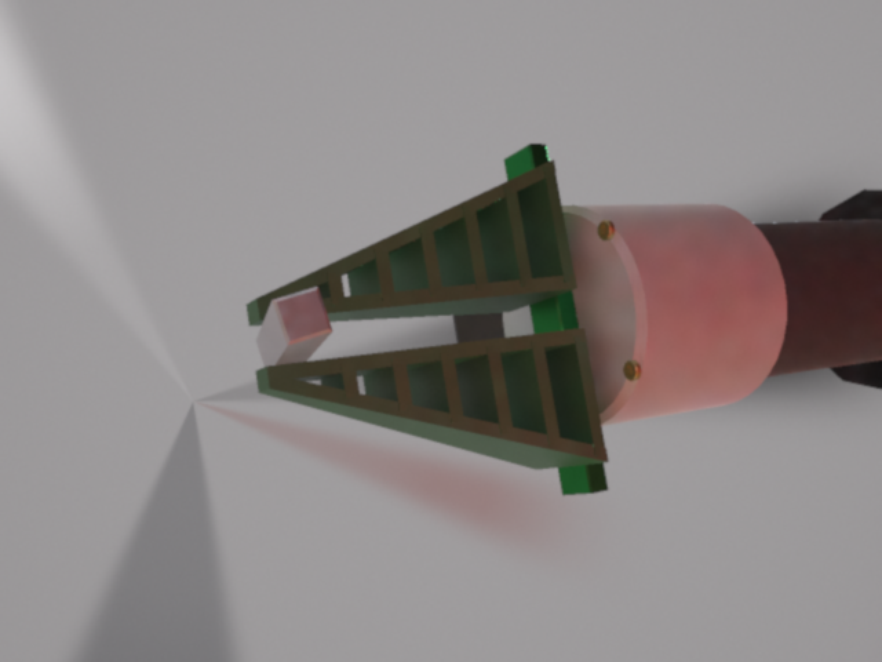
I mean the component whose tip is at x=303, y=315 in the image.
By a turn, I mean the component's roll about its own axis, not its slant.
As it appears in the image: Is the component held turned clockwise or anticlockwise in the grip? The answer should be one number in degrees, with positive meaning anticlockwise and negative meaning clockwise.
10.2
